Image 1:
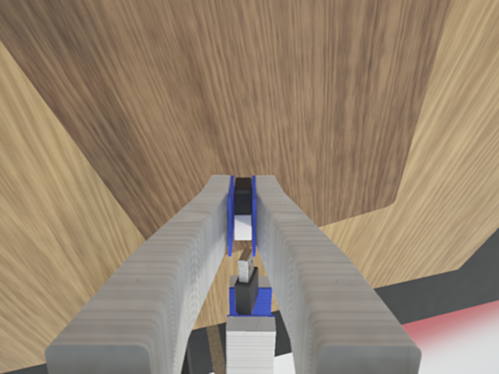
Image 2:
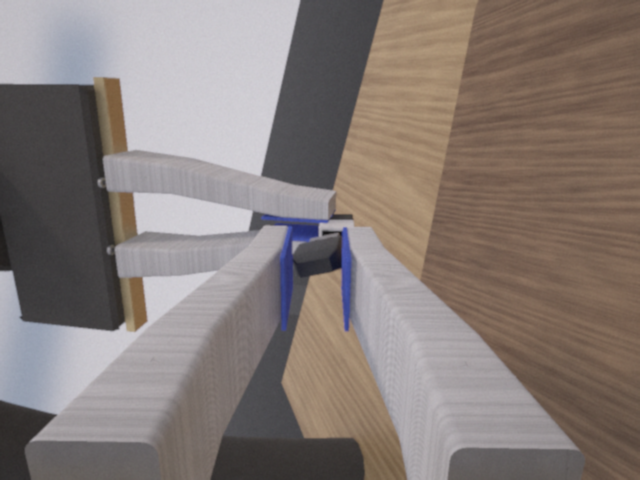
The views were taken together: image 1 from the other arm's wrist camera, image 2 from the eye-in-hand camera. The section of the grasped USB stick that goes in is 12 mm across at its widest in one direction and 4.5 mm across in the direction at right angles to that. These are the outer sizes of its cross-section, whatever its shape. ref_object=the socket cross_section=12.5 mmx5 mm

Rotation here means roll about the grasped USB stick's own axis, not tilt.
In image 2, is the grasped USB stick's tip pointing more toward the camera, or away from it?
away

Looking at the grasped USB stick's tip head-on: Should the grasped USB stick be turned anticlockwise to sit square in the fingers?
yes

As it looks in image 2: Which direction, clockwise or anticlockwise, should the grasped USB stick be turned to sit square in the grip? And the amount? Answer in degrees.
14 degrees clockwise
